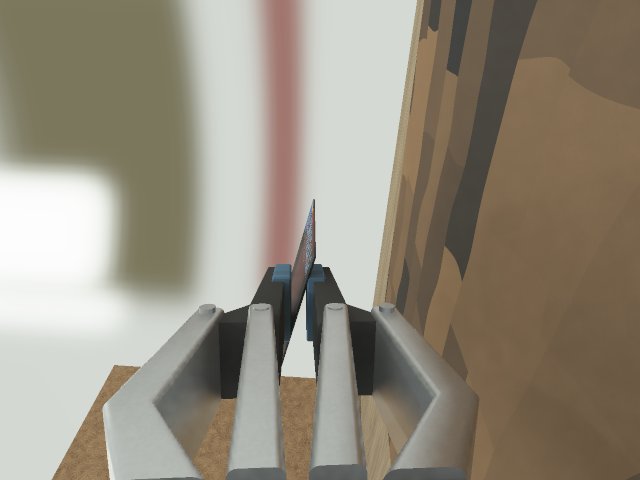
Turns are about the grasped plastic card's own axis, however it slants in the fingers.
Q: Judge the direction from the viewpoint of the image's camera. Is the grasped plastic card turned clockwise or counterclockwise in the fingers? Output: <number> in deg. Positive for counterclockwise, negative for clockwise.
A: -14.8
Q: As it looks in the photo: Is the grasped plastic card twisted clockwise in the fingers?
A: Yes
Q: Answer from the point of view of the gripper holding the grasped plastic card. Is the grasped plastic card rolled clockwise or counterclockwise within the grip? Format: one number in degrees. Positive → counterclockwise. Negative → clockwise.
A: -14.8
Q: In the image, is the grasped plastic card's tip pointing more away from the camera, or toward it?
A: Away
